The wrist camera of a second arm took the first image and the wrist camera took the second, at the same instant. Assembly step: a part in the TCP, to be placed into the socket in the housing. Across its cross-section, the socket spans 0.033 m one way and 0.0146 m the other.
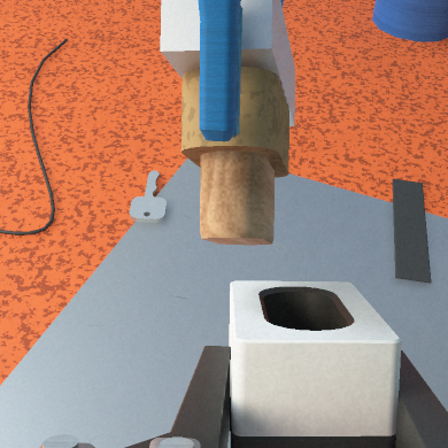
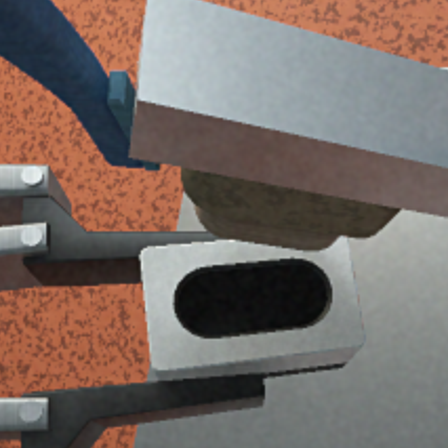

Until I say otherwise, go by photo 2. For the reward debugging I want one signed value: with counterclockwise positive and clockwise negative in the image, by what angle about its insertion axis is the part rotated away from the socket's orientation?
-10°
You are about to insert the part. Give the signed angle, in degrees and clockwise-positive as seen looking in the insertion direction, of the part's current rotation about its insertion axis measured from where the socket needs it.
+10°
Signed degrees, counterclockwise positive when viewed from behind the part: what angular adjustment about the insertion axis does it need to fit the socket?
+10
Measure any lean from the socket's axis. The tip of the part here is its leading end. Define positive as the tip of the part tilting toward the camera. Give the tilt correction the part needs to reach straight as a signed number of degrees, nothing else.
-4
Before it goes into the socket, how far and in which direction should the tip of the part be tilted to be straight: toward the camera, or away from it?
4° away from the camera
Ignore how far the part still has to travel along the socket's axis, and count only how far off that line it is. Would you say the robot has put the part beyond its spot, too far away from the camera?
Yes
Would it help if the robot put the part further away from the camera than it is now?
No
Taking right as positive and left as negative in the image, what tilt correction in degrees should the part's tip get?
11°
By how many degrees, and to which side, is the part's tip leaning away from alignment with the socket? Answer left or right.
11 degrees, left
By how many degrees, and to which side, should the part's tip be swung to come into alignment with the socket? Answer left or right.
11 degrees, right
